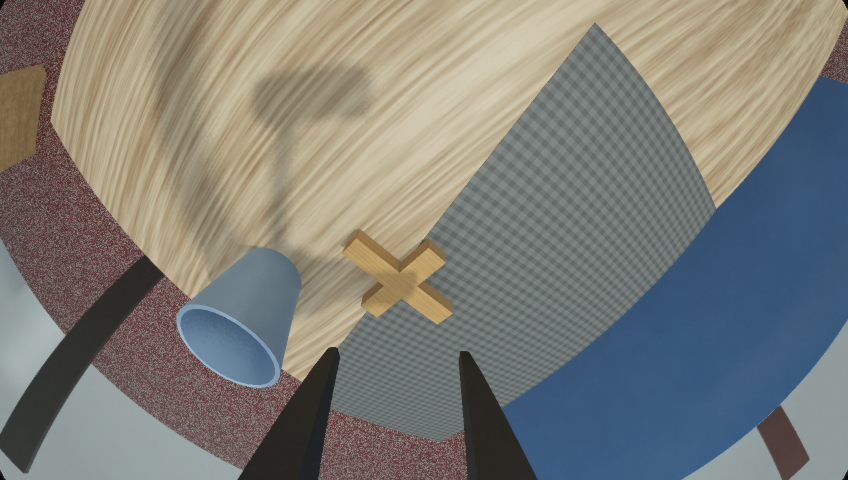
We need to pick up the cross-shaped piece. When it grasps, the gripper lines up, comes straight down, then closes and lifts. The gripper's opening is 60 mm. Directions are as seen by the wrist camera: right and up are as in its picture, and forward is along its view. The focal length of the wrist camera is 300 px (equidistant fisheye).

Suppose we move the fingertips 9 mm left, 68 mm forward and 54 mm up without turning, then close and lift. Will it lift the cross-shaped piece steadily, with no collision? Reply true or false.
false

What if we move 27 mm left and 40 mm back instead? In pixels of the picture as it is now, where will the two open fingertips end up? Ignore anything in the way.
(252, 378) and (397, 395)

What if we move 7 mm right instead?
(352, 353) and (474, 355)

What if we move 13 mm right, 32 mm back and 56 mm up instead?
(343, 239) and (507, 242)

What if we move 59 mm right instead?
(457, 354) and (568, 347)
